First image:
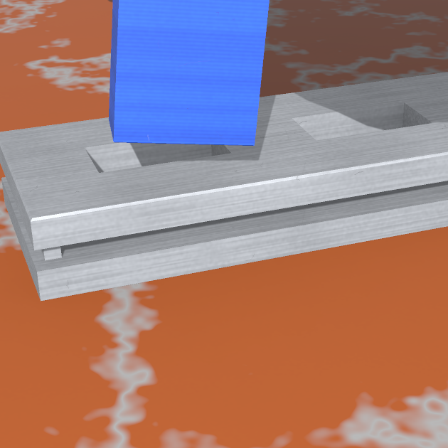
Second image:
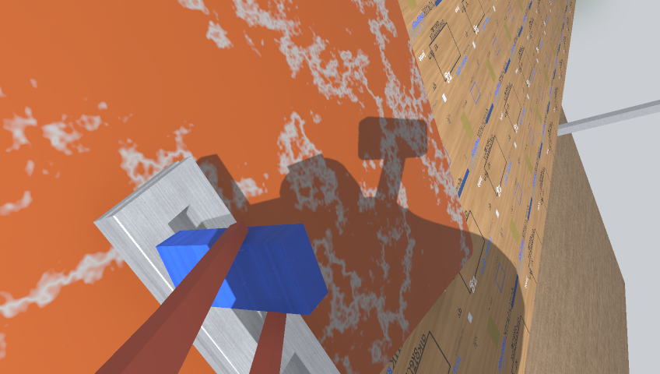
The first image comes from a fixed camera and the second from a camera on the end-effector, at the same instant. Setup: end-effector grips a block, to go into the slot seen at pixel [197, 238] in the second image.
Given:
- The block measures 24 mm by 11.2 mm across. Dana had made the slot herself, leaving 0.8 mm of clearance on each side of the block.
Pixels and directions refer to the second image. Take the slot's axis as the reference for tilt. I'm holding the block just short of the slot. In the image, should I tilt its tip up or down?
Down
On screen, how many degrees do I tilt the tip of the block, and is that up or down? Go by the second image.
6°, down
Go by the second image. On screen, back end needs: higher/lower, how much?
Higher, 6°
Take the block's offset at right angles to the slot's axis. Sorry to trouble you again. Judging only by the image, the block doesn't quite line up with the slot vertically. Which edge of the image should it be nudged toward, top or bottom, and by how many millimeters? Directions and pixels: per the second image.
Top, 9.6 mm
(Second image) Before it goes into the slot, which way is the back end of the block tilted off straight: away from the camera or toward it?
The back end is tilted 3° away from the camera.
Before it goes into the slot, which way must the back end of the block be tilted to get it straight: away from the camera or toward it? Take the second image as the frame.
The back end must be tilted 3° toward the camera.
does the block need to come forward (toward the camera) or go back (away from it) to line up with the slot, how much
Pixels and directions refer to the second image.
back, 15.7 mm
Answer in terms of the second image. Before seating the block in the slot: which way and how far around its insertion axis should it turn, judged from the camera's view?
counterclockwise 9°
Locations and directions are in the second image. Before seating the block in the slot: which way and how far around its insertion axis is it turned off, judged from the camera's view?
clockwise 9°
